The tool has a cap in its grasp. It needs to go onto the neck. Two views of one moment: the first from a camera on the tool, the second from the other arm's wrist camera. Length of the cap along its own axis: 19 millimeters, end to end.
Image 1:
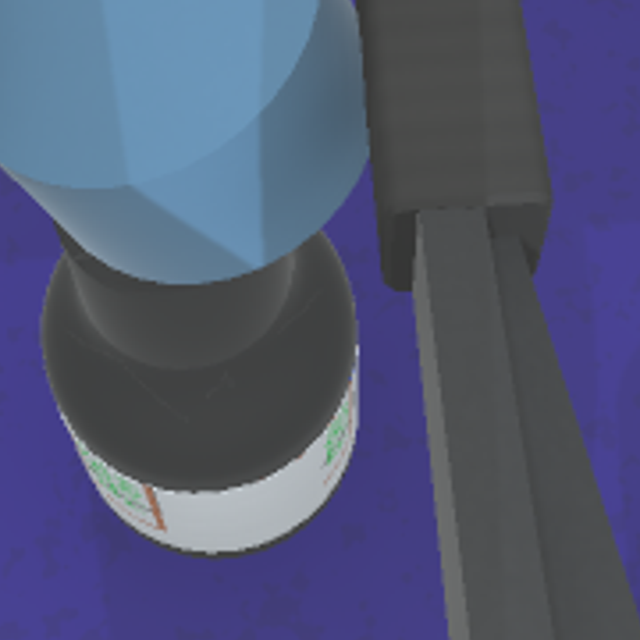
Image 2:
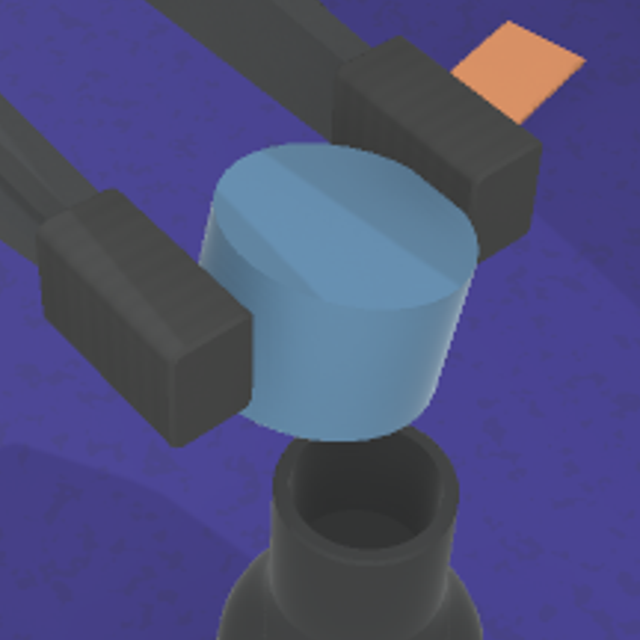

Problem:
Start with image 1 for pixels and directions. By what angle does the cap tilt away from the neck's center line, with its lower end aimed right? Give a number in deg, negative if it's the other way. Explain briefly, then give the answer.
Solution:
Lower end at [206, 113]
10 mm back along its center line: [165, 56]
If it were straight, that would be at [196, 50]
The difference has a component of 31.2 px left
At about 13.13 px/mm, that's 31.2 / 13.13 = 2.4 mm
Its rear end leans asin(2.4 / 10) = 14° that way, so its lower end points right
Final answer: 14
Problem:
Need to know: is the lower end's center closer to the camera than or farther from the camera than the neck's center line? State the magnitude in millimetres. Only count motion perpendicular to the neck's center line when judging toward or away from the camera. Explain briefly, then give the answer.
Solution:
Image 1: lower end at [206, 113], neck at [167, 184]
Image 2: lower end at [310, 353], neck at [366, 485]
Let g be the gap along the axis, d the offset away from image 1's camera, and s the offset to the right in image 1
s ≈ 4.6 mm
In image 1 it looks 4.9 mm out along the axis: 0.45 g + 0.89 d - 0.03 s = 4.9
In image 2 it looks 14.0 mm out along the axis: 0.6 g - 0.47 d - 0.65 s = 14.0
Solving: g = 23.5 mm, d = -6.2 mm
Final answer: closer, 6.2 mm
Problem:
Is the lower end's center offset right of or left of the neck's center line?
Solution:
right
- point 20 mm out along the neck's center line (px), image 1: [144, 81]
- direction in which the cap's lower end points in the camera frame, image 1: [0.31, 0.53, 0.79]
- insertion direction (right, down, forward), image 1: [0.07, 0.57, 0.82]
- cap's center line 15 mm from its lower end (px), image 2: [339, 249]
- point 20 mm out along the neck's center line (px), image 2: [376, 379]
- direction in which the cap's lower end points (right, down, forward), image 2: [-0.21, 0.79, 0.57]
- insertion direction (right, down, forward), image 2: [-0.04, 0.70, 0.71]
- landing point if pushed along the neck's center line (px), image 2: [303, 479]
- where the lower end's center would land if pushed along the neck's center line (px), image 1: [226, 233]
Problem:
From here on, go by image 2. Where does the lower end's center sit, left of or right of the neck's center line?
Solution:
left
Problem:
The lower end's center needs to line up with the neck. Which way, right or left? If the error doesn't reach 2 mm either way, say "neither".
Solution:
right
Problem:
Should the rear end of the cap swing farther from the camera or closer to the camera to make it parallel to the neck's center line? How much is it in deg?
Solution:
closer, 10°
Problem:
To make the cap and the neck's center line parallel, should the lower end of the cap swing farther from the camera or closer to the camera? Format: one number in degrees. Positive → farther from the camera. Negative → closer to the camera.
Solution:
10
